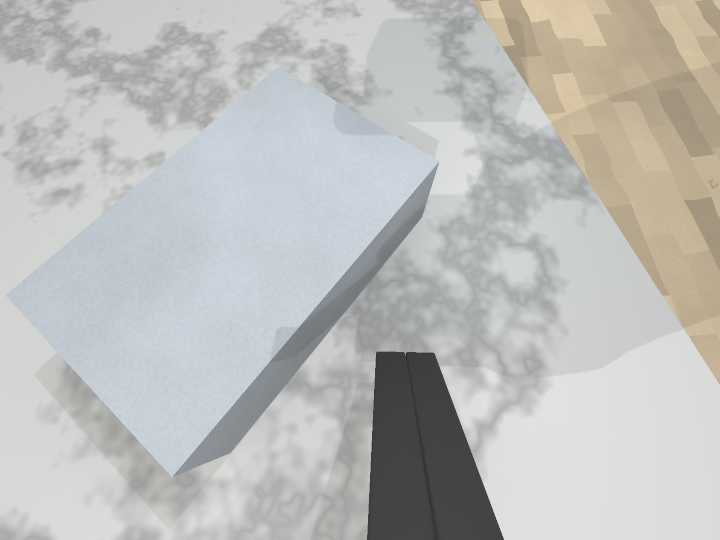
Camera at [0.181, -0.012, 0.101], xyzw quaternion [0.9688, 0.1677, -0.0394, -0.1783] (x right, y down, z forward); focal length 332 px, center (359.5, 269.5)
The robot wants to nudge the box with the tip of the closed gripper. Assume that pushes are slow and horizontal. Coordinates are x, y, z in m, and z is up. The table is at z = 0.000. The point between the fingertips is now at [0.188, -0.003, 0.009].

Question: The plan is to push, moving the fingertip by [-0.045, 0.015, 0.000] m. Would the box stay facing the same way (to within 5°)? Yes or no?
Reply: Yes
